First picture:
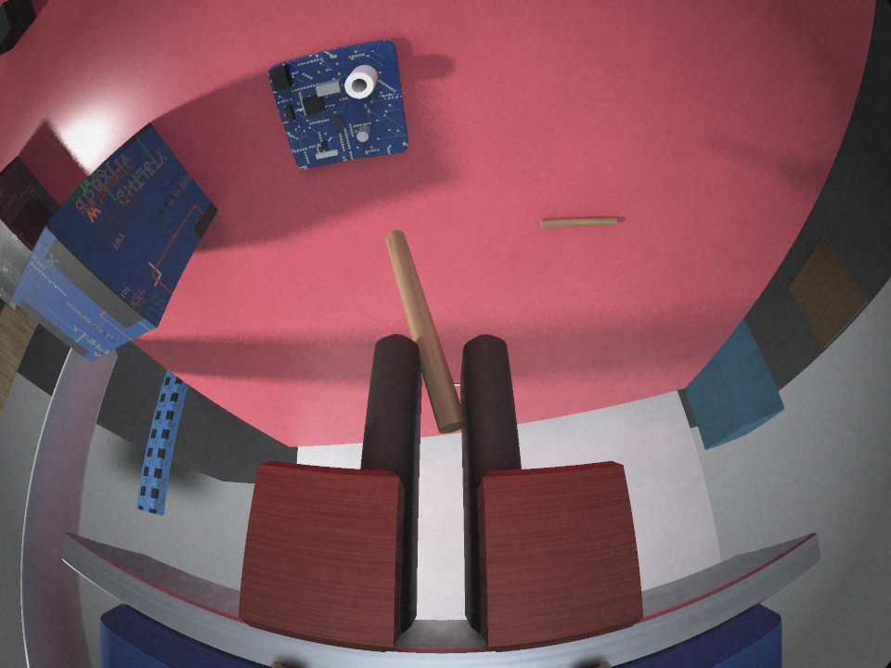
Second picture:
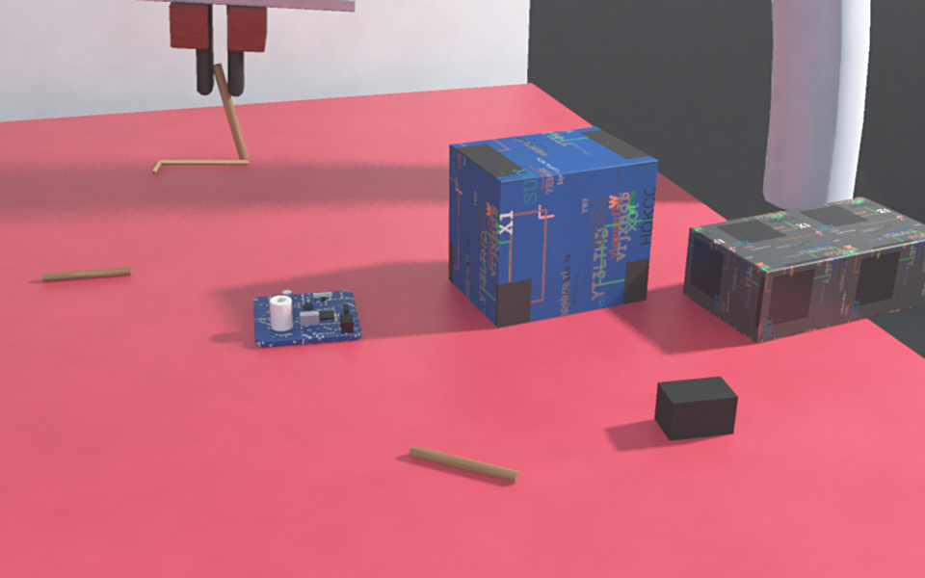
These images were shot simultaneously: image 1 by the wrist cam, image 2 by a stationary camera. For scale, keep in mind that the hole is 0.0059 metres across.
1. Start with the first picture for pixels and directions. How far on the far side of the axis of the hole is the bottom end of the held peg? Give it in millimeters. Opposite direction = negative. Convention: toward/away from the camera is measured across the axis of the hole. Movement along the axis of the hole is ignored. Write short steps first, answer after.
The first picture: tip at [395, 237], hole at [359, 85]
The second picture: tip at [244, 157], hole at [280, 299]
Let g be the gap along the axis, d the offset away from the first picture's camera, and s the offset to the right in the first picture
s ≈ 21.0 mm
In the first picture it looks 29.6 mm out along the axis: 0.27 g + 0.93 d - 0.25 s = 29.6
In the second picture it looks 75.1 mm out along the axis: 0.91 g + 0.4 d + 0.15 s = 75.1
Solving: g = 71.8 mm, d = 16.6 mm
=> +16.6

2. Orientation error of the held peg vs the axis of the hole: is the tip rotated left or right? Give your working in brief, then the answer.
Tip at [395, 237]
50 mm back along its center line: [452, 426]
If it were straight, that would be at [392, 434]
The difference has a component of 56.2 px right
At about 5.76 px/mm, that's 56.2 / 5.76 = 9.8 mm
Its tail end leans asin(9.8 / 50) = 11° that way, so its tip points left
=> left

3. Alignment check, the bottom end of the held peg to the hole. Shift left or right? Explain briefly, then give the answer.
Tip at [395, 237], hole at [359, 85]
Gap along the axis ≈ 72.3 mm
Pushed straight in, it lands at [401, 131]
Its miss has a component of 52.1 px right
Scale that way ≈ 2.48 px/mm
Offset = 52.1 / 2.48 = 21.0 mm
=> left
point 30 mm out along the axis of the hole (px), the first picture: [347, 107]
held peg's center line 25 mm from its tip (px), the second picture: [230, 112]
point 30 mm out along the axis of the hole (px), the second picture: [276, 247]
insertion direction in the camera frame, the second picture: [-0.01, 0.91, 0.42]
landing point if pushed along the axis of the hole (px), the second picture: [253, 283]

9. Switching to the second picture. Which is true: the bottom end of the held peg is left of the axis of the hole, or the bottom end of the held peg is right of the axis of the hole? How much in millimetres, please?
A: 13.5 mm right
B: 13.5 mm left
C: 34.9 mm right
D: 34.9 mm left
B

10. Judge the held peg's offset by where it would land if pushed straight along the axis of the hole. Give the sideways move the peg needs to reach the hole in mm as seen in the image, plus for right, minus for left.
+13.5 mm
